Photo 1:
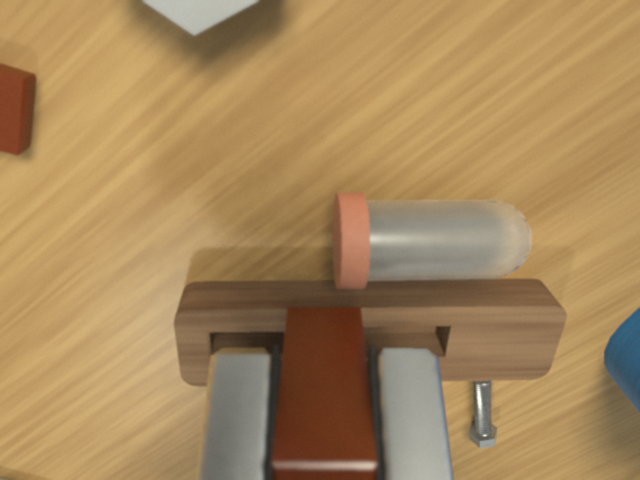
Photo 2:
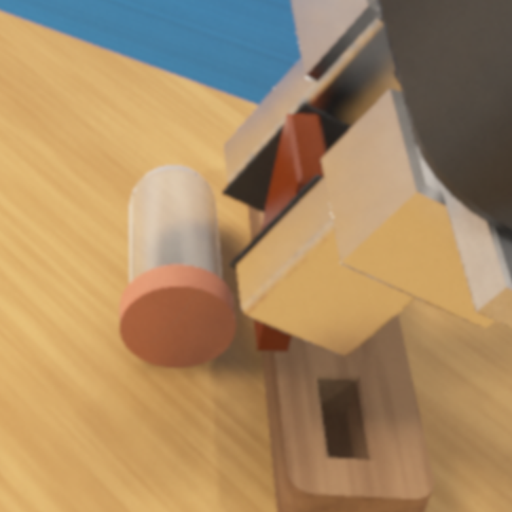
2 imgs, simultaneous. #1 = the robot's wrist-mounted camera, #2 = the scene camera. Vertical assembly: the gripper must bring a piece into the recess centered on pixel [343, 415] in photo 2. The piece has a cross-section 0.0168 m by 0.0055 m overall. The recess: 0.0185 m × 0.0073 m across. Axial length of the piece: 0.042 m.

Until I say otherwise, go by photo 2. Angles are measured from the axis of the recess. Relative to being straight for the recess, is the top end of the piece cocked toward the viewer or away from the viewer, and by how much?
Toward the viewer, 3°
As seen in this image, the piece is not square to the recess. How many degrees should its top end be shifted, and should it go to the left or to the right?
2 degrees, to the left
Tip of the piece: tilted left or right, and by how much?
Left by 2°
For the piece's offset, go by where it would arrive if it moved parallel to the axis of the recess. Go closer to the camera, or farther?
Closer.
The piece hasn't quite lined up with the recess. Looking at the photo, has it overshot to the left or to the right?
It has overshot to the left.
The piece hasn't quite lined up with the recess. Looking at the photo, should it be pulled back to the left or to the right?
It should be pulled back to the right.
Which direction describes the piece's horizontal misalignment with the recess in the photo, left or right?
Left
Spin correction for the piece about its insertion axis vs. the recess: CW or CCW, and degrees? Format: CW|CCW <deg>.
CW 2
